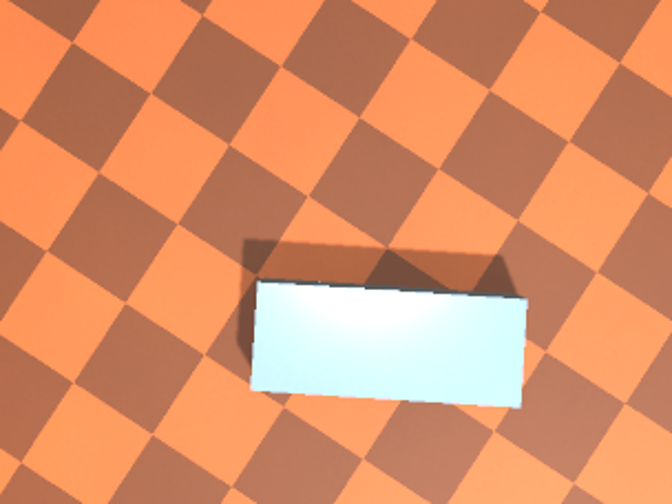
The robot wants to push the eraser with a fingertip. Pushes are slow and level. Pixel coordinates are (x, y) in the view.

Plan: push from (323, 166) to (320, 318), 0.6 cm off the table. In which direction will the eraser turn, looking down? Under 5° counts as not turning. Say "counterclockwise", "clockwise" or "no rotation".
counterclockwise
